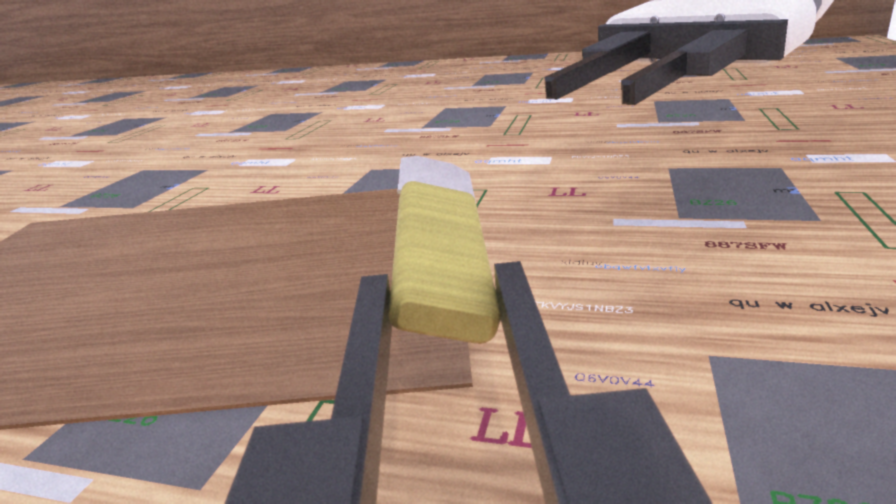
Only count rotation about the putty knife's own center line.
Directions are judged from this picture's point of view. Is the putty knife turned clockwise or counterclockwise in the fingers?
Clockwise

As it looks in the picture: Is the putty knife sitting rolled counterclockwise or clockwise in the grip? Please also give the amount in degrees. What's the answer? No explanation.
Clockwise, 18 degrees
